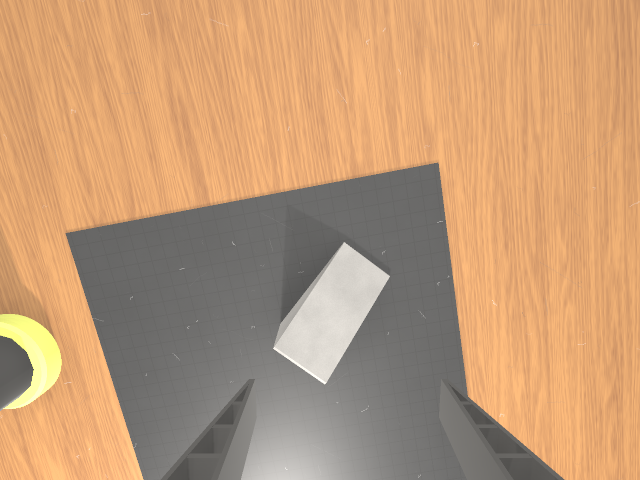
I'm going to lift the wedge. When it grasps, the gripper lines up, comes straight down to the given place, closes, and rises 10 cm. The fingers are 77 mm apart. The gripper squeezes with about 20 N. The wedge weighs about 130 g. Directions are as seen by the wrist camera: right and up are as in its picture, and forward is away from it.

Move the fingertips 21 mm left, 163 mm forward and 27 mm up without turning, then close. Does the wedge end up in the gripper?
No

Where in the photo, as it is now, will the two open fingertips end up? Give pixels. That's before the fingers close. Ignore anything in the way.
[266, 284] and [352, 284]

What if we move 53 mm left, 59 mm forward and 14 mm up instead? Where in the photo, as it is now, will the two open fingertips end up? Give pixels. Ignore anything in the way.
[184, 328] and [314, 328]

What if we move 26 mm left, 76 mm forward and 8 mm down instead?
[237, 356] and [358, 356]
